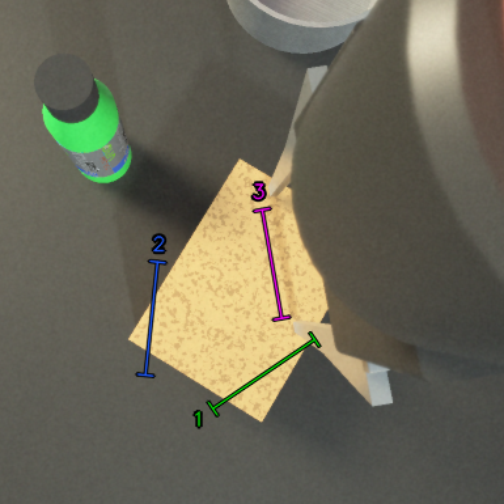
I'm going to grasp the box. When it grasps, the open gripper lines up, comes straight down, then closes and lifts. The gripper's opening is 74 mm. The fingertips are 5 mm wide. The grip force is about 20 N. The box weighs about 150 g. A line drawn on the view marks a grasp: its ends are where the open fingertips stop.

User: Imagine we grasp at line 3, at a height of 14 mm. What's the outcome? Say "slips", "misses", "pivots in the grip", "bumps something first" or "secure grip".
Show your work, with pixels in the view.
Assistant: Open fingertips: (262, 209) and (281, 318)
Way in: a finger hits the box at (267, 190).
Answer: bumps something first
